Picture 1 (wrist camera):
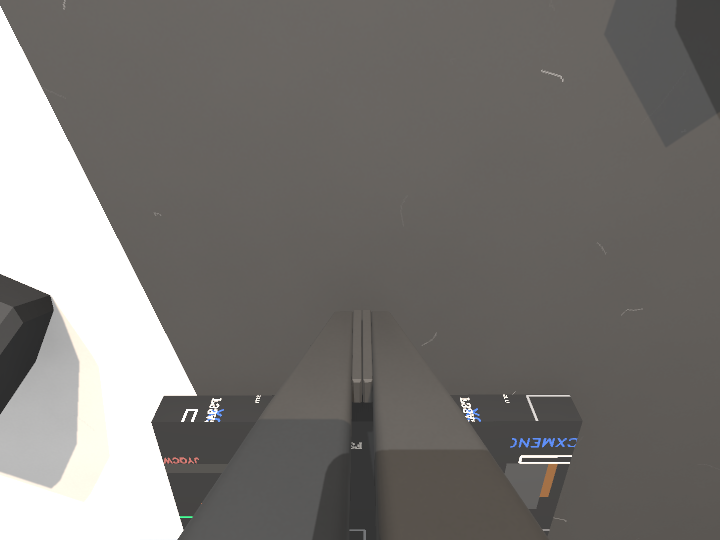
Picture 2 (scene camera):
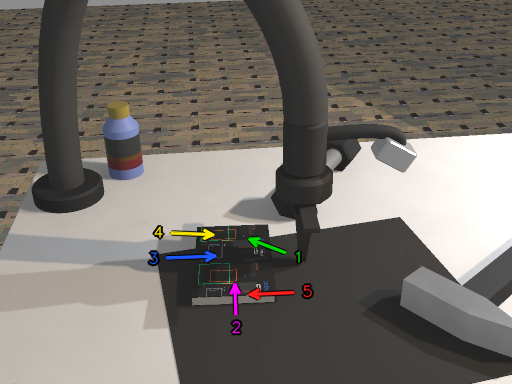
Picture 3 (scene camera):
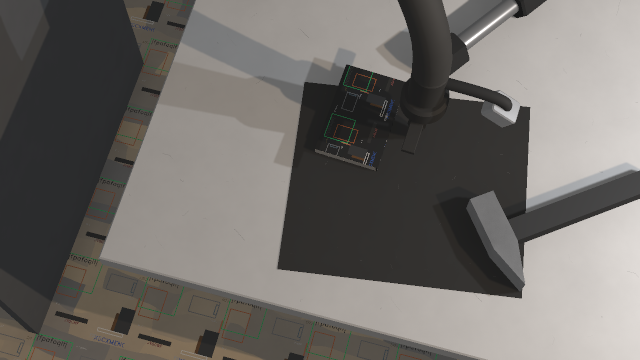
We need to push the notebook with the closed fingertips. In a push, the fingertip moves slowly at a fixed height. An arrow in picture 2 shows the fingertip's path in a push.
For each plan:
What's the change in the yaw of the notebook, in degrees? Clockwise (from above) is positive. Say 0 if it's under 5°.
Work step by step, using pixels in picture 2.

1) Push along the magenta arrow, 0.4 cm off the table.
Center of mass: (233, 261)
Path: (235, 313) to (235, 285)
Looking along the push, its line passes 0.1 cm right of the center of mass.
That leaves almost no lever to turn it.
Answer: 0
